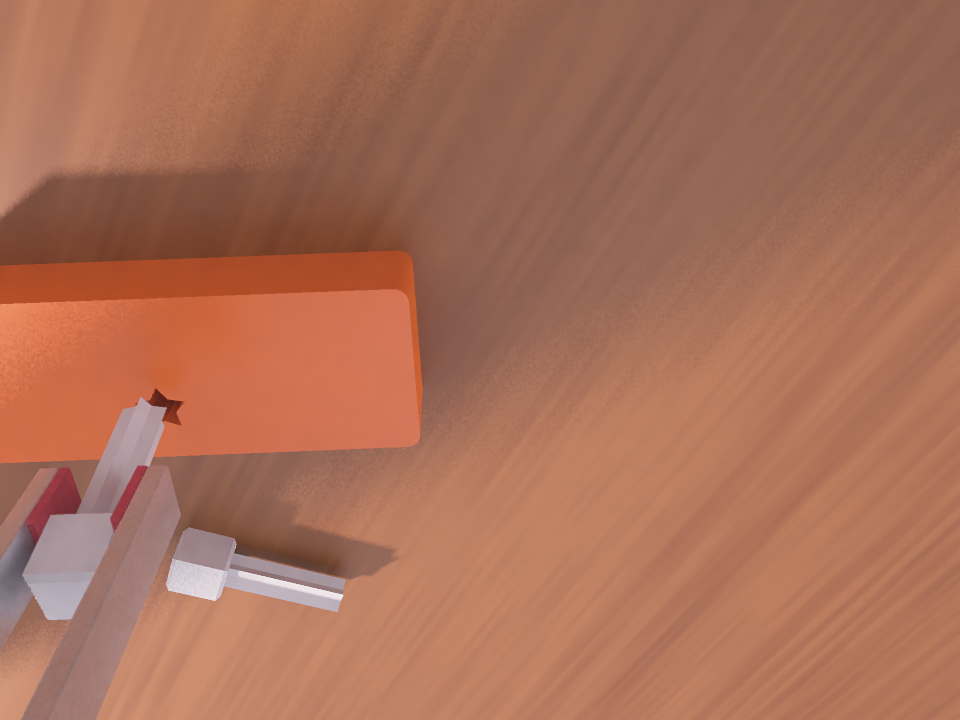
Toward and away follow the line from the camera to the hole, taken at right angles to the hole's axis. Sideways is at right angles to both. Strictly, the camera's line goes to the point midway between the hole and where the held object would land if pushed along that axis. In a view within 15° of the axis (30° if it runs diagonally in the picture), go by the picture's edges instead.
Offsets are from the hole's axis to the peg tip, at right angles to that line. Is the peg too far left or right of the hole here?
left
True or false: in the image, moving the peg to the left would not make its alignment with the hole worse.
False
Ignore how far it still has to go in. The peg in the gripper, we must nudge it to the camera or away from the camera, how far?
Away from the camera, 3 mm.
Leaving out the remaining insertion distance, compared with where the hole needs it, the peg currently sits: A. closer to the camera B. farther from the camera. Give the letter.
A
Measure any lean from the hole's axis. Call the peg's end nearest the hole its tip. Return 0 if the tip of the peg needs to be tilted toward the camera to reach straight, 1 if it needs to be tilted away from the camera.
1
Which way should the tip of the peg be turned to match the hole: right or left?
Right
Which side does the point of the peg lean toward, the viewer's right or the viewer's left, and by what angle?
The viewer's left, 4.2°
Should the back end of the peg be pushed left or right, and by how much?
Left, 4.2°
